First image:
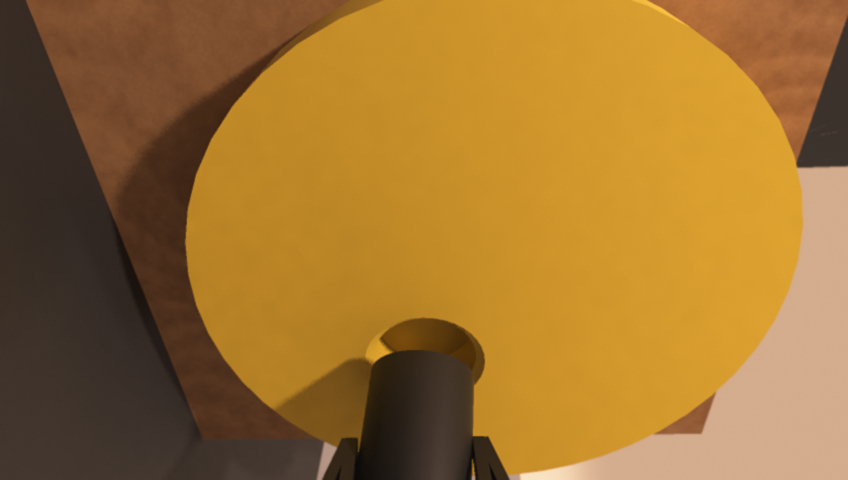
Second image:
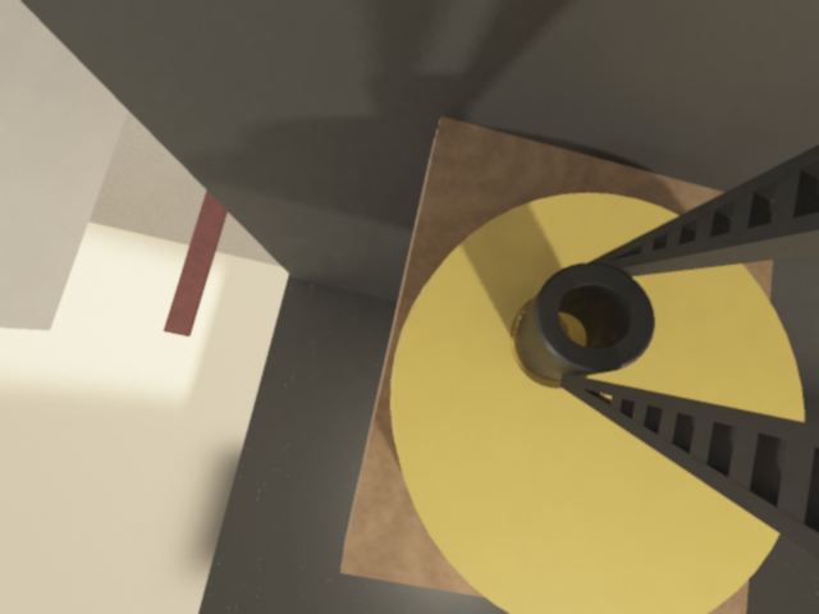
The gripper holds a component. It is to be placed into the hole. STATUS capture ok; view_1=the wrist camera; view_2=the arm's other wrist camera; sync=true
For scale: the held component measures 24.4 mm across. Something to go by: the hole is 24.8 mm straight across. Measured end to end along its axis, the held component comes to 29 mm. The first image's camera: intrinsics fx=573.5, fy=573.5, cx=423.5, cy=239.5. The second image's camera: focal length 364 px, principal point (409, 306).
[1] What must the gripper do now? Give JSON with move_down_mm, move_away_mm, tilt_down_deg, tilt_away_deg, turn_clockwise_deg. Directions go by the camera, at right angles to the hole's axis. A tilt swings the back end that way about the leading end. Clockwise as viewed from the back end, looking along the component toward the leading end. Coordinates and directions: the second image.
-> {"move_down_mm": 0.8, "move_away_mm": 0.6, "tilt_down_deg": 8, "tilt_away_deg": 14, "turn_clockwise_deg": 0}

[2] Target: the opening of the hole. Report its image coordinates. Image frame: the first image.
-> (425, 362)

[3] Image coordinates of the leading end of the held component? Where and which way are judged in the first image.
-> (422, 376)

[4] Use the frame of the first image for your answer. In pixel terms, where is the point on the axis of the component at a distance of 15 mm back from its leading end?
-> (417, 438)

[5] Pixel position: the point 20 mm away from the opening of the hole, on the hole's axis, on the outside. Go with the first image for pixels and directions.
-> (423, 432)

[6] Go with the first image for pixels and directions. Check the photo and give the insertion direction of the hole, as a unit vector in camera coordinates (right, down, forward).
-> [0.02, -0.56, 0.83]

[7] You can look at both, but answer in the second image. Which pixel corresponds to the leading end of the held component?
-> (559, 336)

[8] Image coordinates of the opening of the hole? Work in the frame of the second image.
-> (556, 339)

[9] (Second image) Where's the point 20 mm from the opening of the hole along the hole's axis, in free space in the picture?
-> (596, 337)

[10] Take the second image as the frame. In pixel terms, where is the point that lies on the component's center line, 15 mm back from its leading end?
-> (574, 327)

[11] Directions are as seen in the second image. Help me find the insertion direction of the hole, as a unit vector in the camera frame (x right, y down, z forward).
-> [-0.10, 0.12, 0.99]

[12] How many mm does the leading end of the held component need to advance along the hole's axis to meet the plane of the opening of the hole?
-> 3 mm

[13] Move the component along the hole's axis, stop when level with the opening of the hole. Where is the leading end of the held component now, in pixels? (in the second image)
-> (553, 337)

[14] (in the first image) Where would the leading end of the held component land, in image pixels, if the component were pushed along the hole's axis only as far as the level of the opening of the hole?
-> (422, 365)
